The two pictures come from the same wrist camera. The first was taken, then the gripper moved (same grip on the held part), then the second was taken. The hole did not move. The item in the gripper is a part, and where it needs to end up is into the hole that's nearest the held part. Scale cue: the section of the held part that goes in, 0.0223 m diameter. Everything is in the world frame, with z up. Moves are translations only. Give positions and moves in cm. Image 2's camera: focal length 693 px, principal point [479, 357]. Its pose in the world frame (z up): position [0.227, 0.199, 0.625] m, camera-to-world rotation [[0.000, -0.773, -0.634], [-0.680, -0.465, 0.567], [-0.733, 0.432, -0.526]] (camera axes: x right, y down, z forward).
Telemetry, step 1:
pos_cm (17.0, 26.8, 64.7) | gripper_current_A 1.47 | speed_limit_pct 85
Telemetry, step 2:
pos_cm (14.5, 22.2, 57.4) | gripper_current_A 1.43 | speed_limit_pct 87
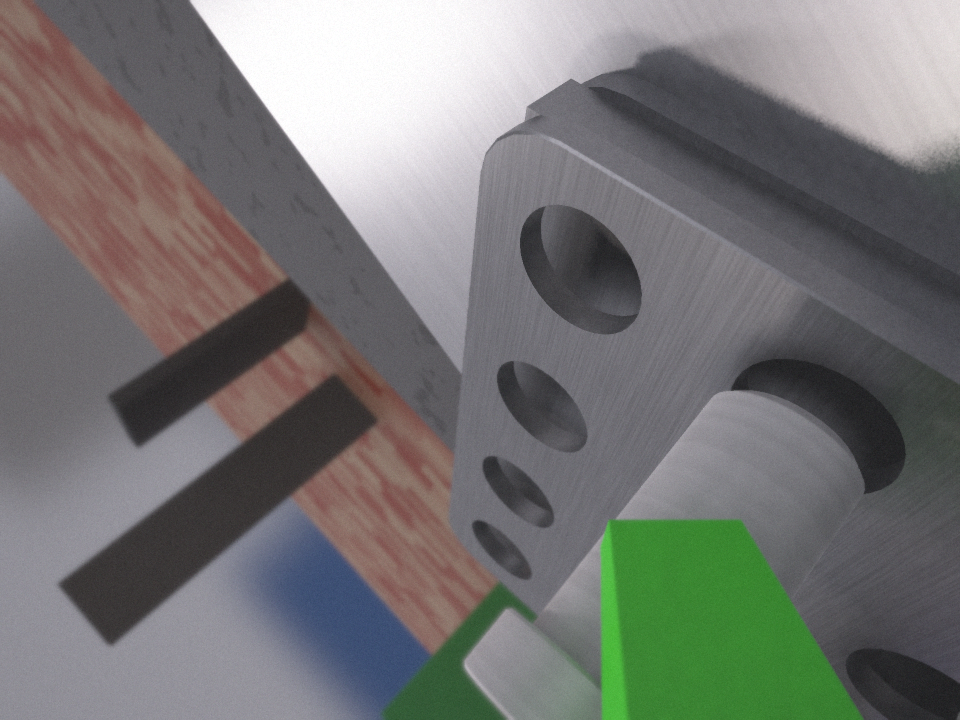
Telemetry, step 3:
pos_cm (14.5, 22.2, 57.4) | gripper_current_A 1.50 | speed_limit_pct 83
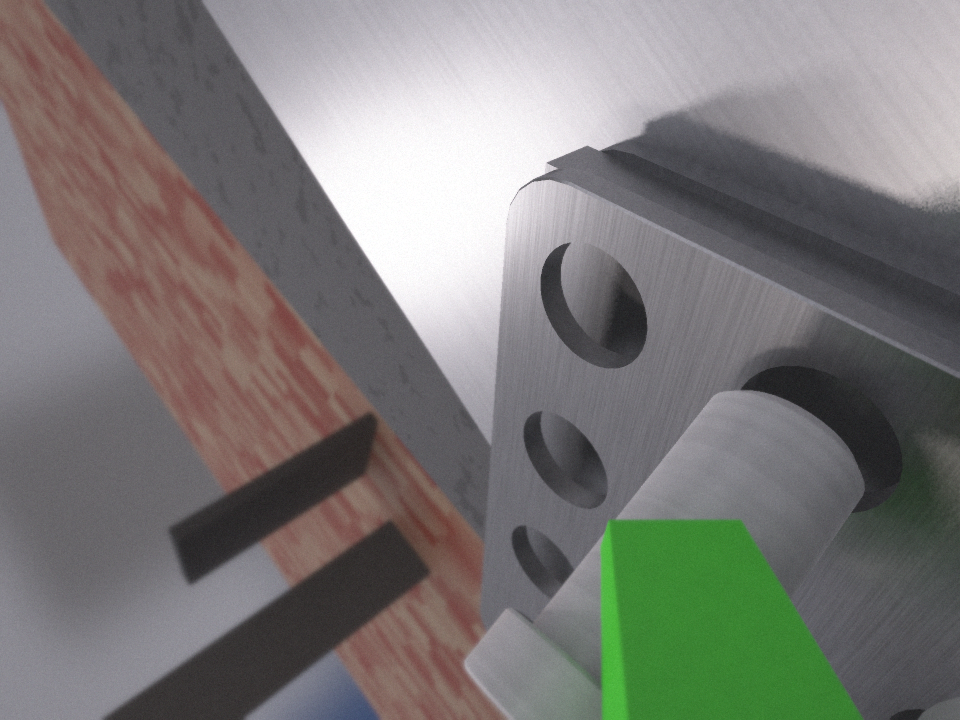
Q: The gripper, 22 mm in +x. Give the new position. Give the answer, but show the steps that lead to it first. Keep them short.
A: Now at (14.5, 22.2, 57.4)
Move by (2.2, 0.0, 0.0)
x: 14.5 + 2.2 = 16.7
y: 22.2 + 0.0 = 22.2
z: 57.4 + 0.0 = 57.4
Answer: (16.7, 22.2, 57.4)

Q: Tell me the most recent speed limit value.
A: 83%

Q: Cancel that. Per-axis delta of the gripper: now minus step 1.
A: (-2.5, -4.6, -7.3)
